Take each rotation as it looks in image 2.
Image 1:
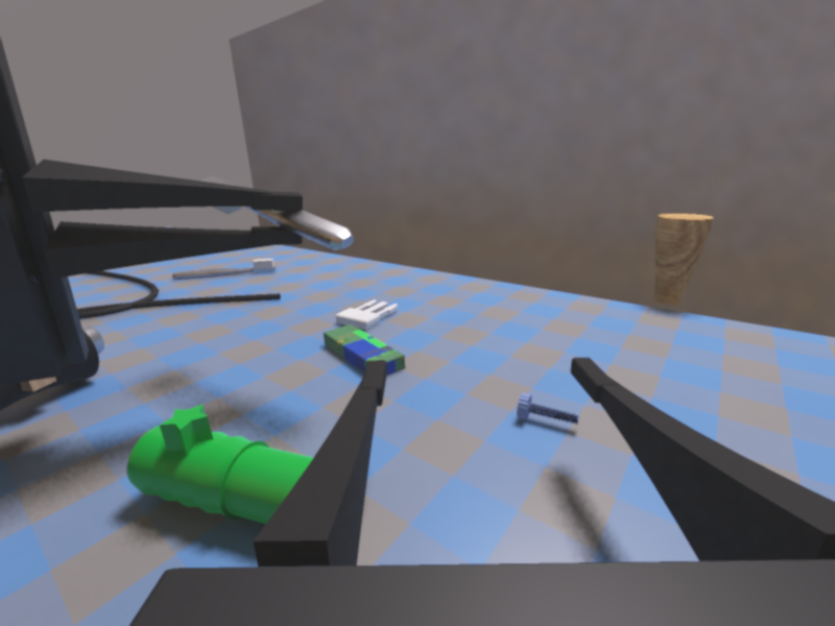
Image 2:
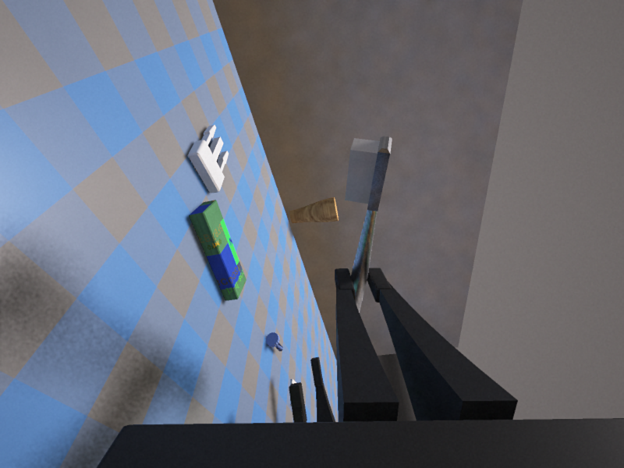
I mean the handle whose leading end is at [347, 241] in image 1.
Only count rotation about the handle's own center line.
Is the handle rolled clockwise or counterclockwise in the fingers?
Clockwise
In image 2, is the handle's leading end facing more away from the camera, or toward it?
Away
